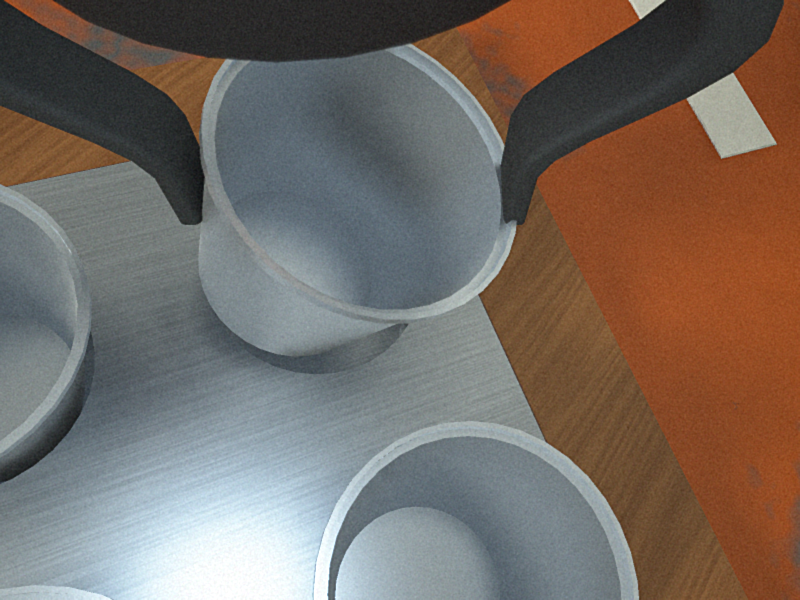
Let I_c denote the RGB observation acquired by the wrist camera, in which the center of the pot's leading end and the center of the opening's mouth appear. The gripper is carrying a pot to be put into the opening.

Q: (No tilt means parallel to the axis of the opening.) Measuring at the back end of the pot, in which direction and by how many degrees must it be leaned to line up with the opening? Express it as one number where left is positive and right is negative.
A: +13°
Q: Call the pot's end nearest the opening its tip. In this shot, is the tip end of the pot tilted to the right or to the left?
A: It's tilted to the left.
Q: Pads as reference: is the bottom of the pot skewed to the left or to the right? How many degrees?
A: left, 26°
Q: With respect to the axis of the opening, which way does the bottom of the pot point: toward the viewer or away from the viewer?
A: toward
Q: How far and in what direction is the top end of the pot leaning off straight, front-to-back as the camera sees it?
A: 2° away from the camera
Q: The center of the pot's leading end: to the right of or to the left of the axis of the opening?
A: left
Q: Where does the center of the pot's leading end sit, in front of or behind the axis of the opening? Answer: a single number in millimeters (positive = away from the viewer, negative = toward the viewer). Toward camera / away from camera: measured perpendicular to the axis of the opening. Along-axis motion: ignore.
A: -4.4
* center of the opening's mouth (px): (315, 271)
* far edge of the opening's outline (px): (333, 182)
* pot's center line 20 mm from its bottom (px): (318, 232)
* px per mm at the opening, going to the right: 4.1
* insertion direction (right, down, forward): [-0.21, 0.38, 0.90]
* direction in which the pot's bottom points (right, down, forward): [-0.42, 0.36, 0.83]
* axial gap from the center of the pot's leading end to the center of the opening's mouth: 7.0 mm
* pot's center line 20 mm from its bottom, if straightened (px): (297, 229)
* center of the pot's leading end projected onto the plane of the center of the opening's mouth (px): (288, 281)
